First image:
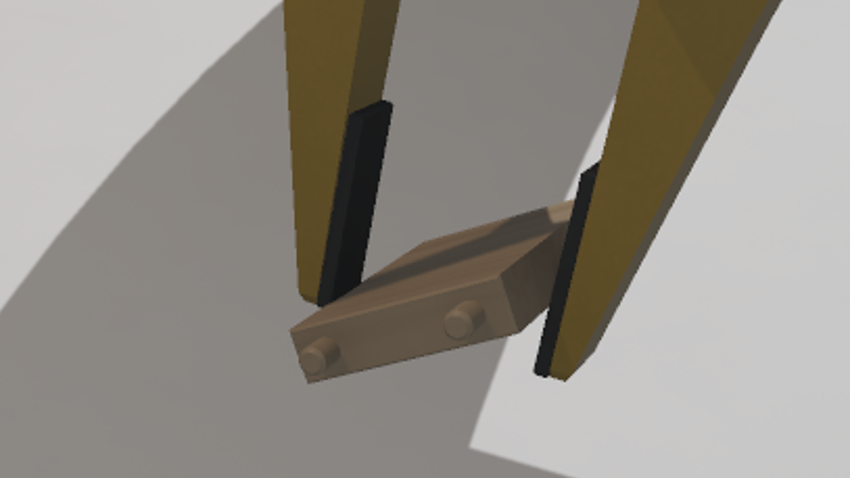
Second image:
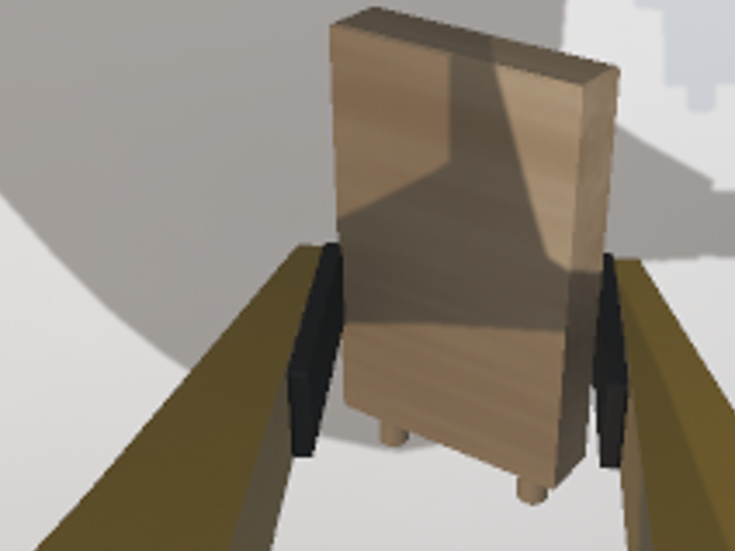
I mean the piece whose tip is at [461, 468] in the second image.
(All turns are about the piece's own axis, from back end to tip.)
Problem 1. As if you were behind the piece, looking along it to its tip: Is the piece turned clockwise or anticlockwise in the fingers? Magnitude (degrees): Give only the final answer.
Clockwise, 31°
